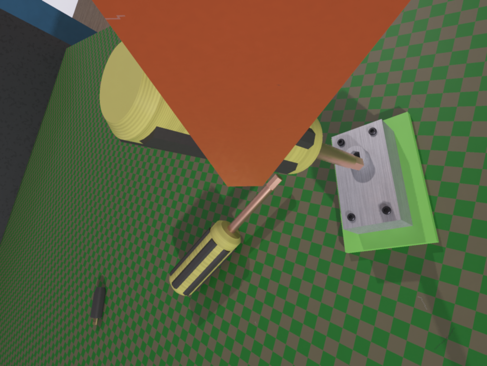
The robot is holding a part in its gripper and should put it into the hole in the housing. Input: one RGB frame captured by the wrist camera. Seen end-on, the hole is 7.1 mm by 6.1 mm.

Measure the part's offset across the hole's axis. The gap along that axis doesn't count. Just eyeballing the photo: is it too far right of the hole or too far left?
It's too far right.
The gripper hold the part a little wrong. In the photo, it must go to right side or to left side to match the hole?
Left side
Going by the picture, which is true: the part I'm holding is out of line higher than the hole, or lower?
lower
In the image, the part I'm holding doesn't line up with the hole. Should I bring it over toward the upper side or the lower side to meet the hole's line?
upper
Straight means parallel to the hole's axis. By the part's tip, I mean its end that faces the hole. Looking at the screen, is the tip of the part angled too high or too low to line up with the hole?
Too high
